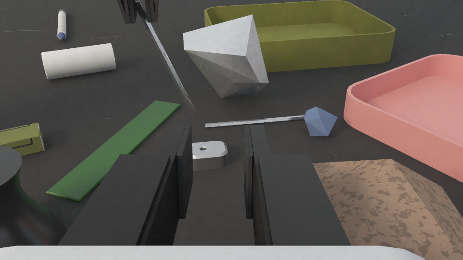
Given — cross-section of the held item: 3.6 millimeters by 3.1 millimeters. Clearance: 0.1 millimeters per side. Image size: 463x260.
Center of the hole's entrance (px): (203, 148)
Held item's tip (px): (197, 120)
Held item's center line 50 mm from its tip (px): (158, 45)
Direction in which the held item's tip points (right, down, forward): [0.36, 0.78, 0.51]
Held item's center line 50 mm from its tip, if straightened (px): (191, 37)
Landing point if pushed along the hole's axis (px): (198, 144)

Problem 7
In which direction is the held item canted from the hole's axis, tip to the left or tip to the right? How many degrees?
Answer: Right, 21 degrees

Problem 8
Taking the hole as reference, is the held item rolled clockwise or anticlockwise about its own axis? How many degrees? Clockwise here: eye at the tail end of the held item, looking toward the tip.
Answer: Hard to tell from this view: probably between 57 degrees clockwise and 15 degrees anticlockwise. I'd look again from closer, or from another side.

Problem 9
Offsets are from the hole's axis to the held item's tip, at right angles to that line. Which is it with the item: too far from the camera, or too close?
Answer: Too far from the camera, 4.5 mm.

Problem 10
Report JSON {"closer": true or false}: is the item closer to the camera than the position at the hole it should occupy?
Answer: {"closer": false}
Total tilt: 21 degrees
